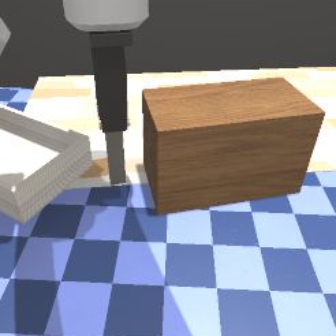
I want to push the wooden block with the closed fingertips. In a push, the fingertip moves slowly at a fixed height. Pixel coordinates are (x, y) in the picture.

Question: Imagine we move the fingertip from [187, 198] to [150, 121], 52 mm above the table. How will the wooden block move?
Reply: It slides, and turns clockwise by about 35° (seen from above).

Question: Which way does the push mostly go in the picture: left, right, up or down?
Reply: up
